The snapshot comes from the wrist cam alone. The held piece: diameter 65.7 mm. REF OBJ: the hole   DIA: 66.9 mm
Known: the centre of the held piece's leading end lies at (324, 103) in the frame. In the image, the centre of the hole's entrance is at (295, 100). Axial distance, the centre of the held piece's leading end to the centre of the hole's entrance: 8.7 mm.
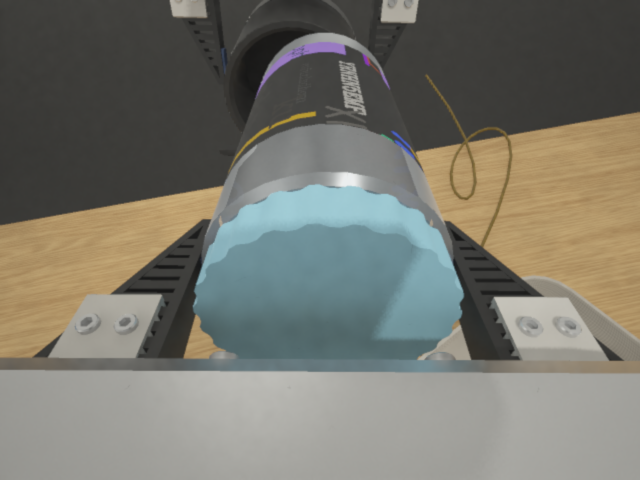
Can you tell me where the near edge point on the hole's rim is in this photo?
(296, 32)
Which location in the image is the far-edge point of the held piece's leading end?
(319, 156)
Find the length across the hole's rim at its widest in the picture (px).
126 px
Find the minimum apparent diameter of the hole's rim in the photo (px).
118 px
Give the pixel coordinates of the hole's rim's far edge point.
(294, 152)
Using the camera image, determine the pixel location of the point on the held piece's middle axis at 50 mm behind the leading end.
(324, 151)
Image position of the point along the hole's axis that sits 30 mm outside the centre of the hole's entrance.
(291, 129)
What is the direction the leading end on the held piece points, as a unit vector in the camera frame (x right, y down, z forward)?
[0.00, -0.69, 0.73]
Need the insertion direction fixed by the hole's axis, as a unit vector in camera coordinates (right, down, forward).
[0.00, -0.75, 0.67]
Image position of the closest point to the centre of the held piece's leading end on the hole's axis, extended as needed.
(294, 108)
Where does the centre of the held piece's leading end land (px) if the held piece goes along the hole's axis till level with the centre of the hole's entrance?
(323, 96)
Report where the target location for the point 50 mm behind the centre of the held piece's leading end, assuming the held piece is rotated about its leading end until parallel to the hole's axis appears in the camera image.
(324, 159)
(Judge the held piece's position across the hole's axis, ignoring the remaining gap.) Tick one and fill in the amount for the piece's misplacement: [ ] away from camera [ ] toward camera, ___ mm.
Toward camera, 3.7 mm
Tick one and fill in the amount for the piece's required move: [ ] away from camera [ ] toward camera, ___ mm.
Away from camera, 3.7 mm
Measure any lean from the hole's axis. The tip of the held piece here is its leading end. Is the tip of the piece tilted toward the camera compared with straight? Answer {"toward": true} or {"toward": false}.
{"toward": false}
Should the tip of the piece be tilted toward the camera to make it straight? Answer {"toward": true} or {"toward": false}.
{"toward": true}
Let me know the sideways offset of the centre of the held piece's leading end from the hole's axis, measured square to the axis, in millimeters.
16.0 mm
